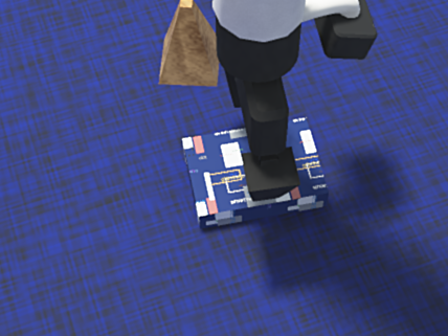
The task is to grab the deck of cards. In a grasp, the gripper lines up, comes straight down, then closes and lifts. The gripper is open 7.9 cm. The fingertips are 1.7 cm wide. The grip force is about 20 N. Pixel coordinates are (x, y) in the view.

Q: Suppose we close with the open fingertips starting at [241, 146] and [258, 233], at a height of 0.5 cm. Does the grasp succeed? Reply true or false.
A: false
